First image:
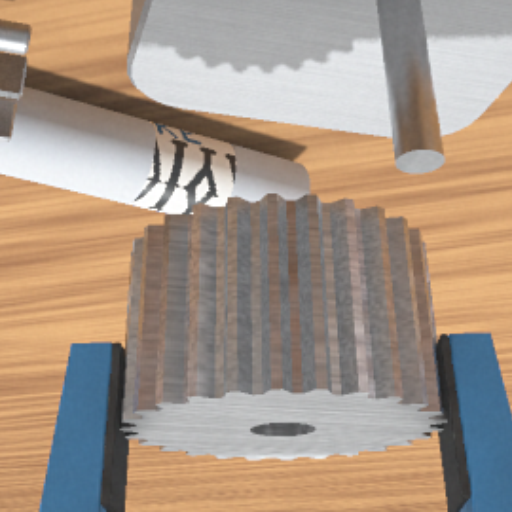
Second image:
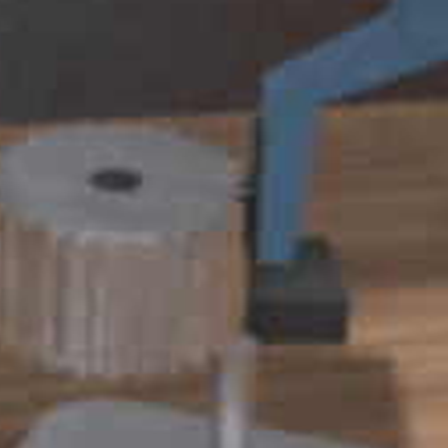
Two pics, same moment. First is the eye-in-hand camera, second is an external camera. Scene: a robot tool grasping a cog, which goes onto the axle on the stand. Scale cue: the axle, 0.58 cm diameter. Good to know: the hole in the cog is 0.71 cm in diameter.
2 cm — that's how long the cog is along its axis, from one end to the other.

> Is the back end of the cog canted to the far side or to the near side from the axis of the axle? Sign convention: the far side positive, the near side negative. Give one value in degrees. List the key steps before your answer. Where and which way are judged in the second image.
Leading end at [111, 312]
10 mm back along its center line: [113, 245]
If it were straight, that would be at [113, 244]
The difference has a component of 1.3 px to the near side
At about 3.33 px/mm, that's 1.3 / 3.33 = 0.4 mm
Its back end leans asin(0.4 / 10) = 2° that way, so its leading end points to the far side
=> -2
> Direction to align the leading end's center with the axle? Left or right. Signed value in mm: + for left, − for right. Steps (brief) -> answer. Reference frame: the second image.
Leading end at [111, 312], axle at [235, 342]
Gap along the axis ≈ 7.8 mm
Pushed straight on, it lands at [109, 364]
Its miss has a component of 125.6 px left
Scale that way ≈ 7.44 px/mm
Offset = 125.6 / 7.44 = 16.9 mm
=> -16.9
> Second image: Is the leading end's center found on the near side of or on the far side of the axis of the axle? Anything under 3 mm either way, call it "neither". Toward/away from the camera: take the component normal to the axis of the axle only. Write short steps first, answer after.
The second image: leading end at [111, 312], axle at [235, 342]
The first image: leading end at [278, 254], axle at [420, 161]
Let g be the gap along the axis, d the offset away from the second image's camera, and s the offset to the right in the second image
s ≈ -16.9 mm
In the second image it looks 2.9 mm out along the axis: 0.89 g + 0.46 d + 0.01 s = 2.9
In the first image it looks 9.1 mm out along the axis: 0.88 g - 0.46 d + 0.09 s = 9.1
Solving: g = 7.7 mm, d = -8.3 mm
=> Near side
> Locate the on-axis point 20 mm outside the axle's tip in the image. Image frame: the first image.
[442, 330]
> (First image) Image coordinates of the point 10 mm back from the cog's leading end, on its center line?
[280, 339]
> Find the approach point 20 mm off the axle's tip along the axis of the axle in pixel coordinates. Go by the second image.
[243, 209]
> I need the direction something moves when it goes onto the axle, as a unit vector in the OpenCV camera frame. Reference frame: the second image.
[-0.02, 0.93, 0.37]
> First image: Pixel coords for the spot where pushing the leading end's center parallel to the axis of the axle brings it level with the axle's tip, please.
[276, 195]
